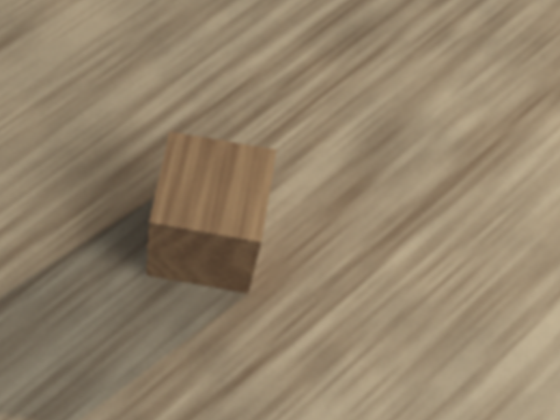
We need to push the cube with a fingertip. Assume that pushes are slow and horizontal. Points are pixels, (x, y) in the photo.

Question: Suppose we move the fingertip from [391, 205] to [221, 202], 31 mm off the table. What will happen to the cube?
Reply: It slides along with almost no turn.
